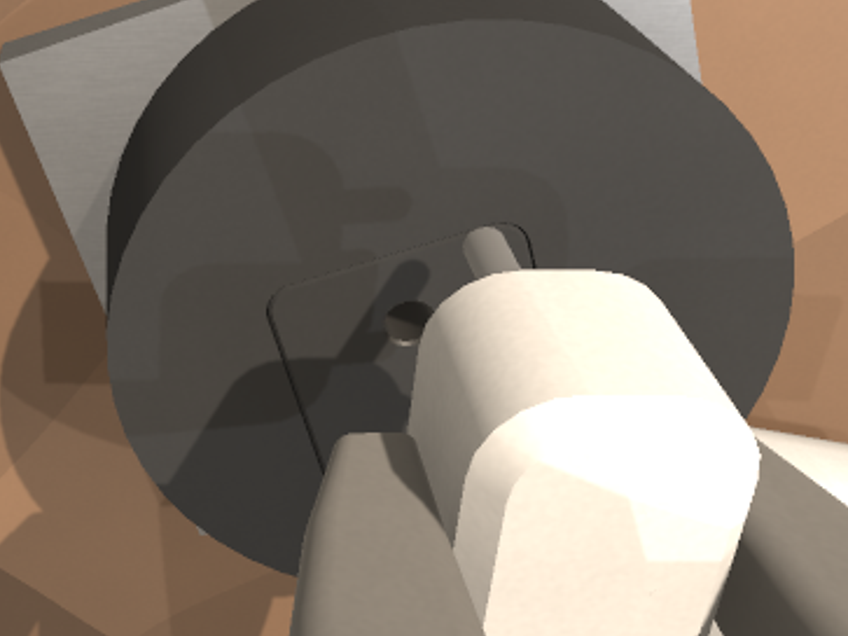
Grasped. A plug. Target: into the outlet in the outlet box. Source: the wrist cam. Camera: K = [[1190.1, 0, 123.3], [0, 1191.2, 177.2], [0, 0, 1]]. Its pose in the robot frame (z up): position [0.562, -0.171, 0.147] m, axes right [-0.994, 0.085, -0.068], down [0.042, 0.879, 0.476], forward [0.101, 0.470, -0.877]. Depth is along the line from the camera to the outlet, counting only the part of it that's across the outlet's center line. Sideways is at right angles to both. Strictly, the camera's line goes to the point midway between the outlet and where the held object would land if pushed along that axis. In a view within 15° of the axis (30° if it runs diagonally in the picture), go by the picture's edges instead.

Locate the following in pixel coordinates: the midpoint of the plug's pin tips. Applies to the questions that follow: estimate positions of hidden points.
[470, 317]
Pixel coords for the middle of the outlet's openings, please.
[426, 384]
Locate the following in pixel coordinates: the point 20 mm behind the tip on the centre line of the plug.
[523, 437]
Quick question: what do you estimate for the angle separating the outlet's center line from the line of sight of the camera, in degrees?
39
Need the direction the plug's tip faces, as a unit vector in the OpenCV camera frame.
[0.01, -0.46, 0.89]
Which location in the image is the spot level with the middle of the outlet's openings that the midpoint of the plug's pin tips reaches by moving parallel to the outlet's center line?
[449, 274]
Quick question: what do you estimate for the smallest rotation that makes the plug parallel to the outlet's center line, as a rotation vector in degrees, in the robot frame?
[1, -2, 0]
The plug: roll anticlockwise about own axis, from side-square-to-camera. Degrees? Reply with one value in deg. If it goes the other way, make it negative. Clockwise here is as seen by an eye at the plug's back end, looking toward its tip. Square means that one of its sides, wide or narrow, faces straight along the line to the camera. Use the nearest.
-26
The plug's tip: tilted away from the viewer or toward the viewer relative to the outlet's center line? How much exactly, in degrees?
0°
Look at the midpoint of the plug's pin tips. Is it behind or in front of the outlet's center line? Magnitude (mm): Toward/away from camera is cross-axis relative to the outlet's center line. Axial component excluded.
14 mm in front
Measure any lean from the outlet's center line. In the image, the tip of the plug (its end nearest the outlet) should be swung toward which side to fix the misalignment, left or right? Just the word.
left
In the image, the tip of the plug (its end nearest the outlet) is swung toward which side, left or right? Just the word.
right
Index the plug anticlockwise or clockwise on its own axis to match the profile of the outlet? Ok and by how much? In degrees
19° anticlockwise
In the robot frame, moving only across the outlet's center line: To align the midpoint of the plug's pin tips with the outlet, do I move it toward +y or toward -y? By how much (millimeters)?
16 mm +y
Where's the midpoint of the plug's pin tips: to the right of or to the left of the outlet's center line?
right
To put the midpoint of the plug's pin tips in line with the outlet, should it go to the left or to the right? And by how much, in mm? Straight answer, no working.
8 mm left
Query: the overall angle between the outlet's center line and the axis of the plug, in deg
2
